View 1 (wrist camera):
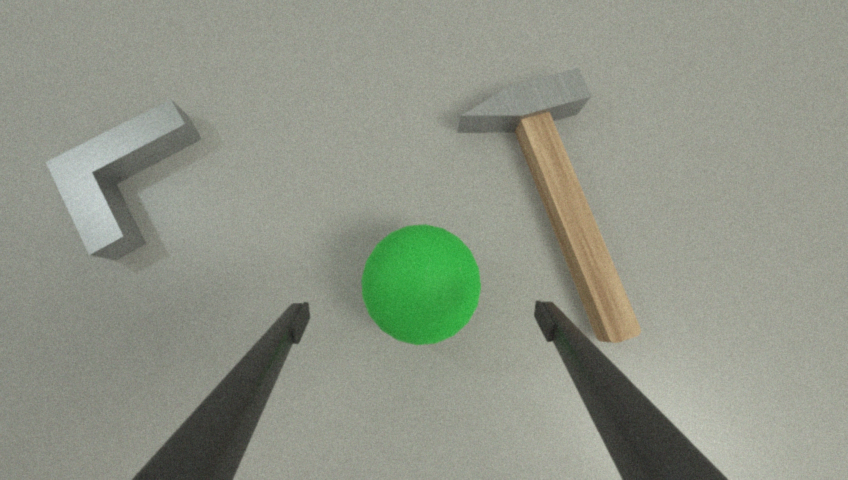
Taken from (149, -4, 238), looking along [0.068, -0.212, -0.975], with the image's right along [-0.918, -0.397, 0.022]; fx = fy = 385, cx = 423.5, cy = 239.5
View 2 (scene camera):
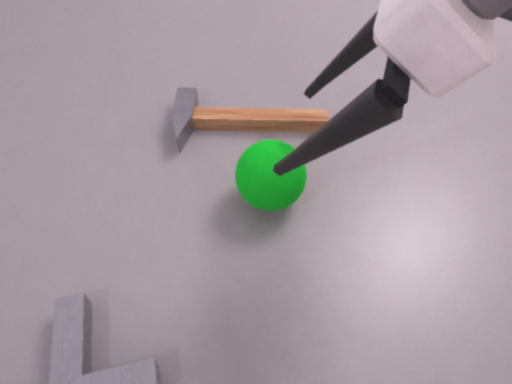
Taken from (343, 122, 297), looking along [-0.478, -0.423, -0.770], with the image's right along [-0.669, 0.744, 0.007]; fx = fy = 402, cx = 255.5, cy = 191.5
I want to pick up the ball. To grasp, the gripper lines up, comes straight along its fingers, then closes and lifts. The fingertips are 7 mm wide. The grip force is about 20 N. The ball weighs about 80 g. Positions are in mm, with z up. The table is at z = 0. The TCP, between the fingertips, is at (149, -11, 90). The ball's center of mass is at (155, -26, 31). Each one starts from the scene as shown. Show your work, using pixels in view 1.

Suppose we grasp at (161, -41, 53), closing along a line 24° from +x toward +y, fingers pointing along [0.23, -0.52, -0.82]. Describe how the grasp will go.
Open fingertips: (336, 246) and (508, 245)
Their height above the table: 53 mm
Way in: clear.
The fingers overlap it by 15 mm from their tips.
They meet a corner or a slope.
That's too steep for friction to hold.
Answer: It slips out of the fingers as they lift.

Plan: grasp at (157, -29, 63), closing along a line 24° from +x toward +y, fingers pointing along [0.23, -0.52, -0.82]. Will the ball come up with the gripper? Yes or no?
Open fingertips: (328, 269) and (513, 268)
Their height above the table: 63 mm
Way in: clear.
The fingers overlap it by 3 mm from their tips.
They meet a corner or a slope.
That's too steep for friction to hold.
Answer: No
